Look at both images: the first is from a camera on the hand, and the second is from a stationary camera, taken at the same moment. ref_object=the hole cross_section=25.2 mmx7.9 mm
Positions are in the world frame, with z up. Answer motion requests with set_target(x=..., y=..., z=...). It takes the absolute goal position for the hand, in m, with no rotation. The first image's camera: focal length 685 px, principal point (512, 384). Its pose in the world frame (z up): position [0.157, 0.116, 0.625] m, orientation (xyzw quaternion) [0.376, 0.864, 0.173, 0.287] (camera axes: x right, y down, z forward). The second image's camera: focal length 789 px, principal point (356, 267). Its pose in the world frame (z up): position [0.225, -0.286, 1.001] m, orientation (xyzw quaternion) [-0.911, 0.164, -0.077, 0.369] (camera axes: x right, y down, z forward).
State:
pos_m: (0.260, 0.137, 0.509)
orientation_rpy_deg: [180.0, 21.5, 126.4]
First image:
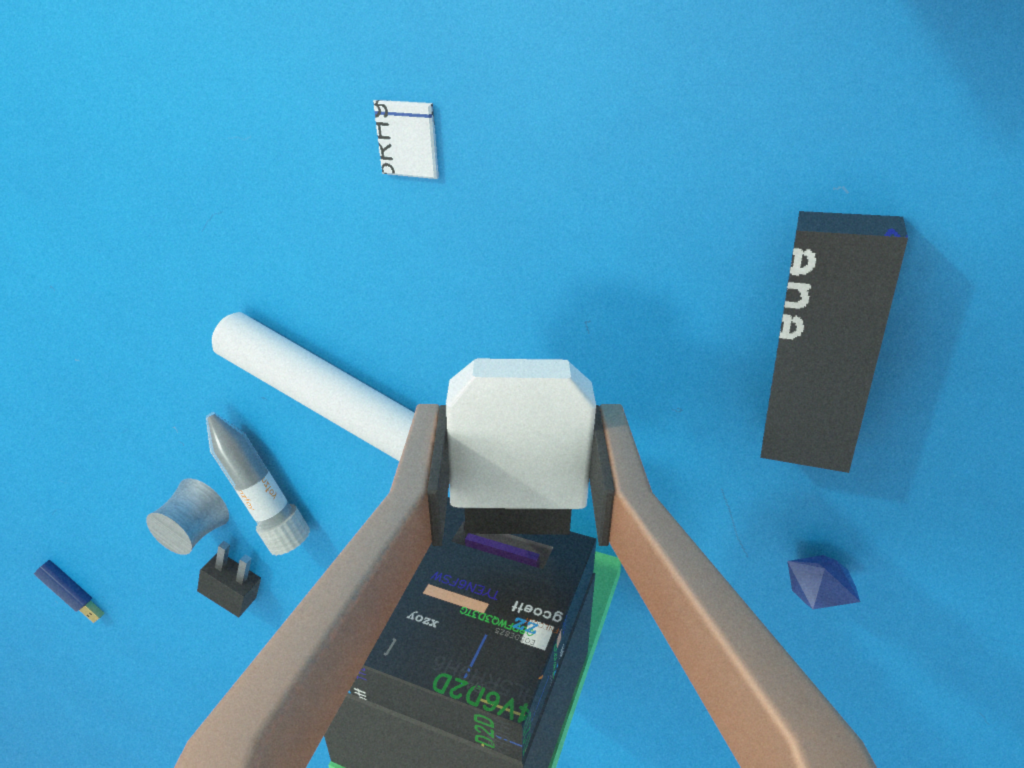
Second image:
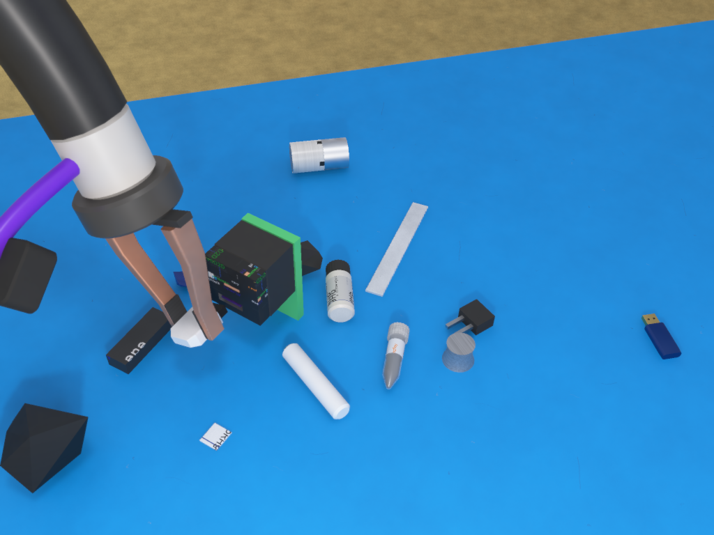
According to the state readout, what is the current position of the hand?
(0.260, 0.137, 0.509)
